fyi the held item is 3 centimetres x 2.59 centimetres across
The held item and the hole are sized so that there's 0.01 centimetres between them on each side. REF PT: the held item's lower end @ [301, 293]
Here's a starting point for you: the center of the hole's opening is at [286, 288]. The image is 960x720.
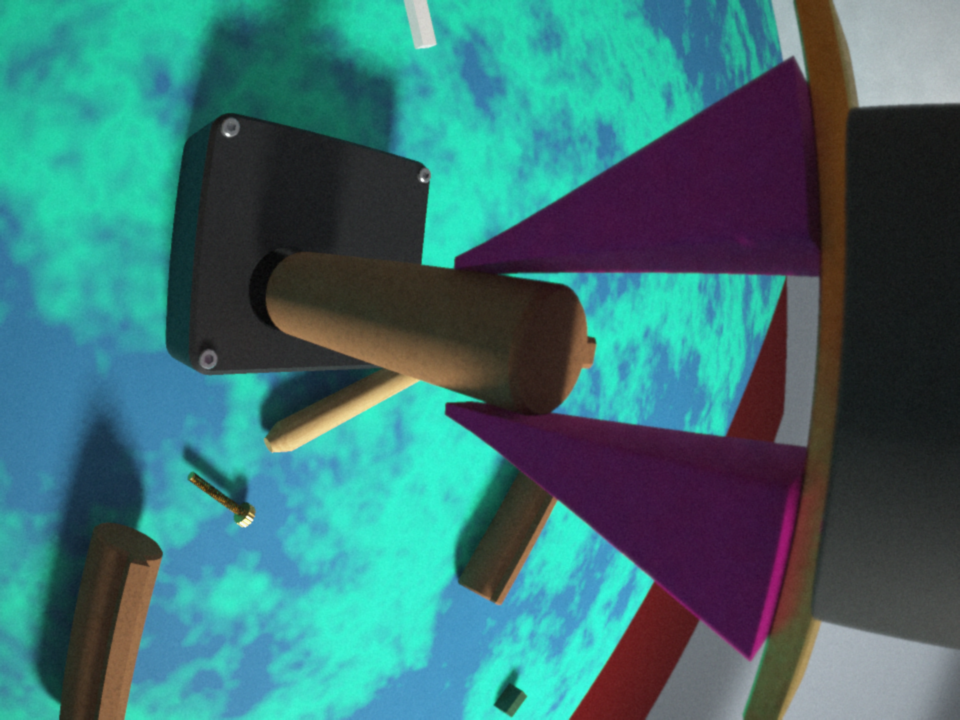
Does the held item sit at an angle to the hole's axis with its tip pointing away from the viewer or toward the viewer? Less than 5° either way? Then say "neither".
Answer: neither

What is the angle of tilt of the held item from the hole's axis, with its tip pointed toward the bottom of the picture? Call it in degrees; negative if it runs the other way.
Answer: -3

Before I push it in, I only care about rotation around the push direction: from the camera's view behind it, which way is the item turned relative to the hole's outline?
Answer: Clockwise

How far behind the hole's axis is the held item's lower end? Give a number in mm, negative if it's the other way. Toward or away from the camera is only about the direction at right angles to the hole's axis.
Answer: 0.2

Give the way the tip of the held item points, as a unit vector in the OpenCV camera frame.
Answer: [-0.75, -0.21, 0.63]

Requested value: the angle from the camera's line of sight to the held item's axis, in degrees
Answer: 31°

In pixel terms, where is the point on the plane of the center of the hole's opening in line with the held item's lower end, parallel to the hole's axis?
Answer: [286, 292]

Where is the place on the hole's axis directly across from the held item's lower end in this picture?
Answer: [301, 289]

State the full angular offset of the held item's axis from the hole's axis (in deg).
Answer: 4°
